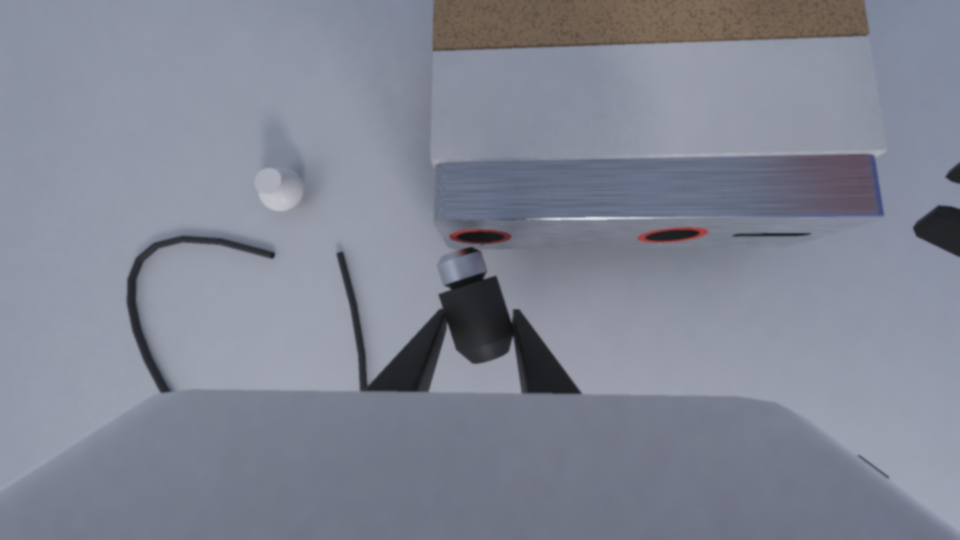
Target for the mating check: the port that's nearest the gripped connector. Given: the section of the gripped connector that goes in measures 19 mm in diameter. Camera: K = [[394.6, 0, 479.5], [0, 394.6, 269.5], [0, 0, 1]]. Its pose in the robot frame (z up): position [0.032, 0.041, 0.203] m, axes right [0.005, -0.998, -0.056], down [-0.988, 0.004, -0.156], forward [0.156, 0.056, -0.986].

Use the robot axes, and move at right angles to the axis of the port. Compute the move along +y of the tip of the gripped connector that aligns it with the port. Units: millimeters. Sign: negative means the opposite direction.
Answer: -9.6
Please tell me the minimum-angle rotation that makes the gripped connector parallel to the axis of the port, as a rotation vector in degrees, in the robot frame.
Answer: [0, 9, -18]
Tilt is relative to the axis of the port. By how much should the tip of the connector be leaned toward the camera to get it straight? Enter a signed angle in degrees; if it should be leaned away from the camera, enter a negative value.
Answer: -7.8°
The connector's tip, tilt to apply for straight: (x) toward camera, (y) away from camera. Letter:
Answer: y
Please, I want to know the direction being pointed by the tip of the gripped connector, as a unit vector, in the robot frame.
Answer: [0.94, 0.30, 0.16]
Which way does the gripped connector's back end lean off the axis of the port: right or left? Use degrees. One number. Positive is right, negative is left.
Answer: 18.3
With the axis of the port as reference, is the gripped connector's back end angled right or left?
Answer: right
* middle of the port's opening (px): (480, 237)
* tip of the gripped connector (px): (456, 251)
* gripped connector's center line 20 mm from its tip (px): (471, 298)
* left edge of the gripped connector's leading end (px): (441, 256)
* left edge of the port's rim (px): (456, 236)
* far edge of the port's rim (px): (479, 242)
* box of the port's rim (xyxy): [456, 231, 504, 242]
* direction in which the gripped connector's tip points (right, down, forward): [-0.31, -0.95, 0.01]
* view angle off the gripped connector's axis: 85.9°
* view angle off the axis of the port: 76.3°
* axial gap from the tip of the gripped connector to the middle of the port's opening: 5.9 mm
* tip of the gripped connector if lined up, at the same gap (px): (480, 251)
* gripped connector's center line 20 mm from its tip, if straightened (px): (456, 301)
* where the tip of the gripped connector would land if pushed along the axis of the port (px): (457, 237)
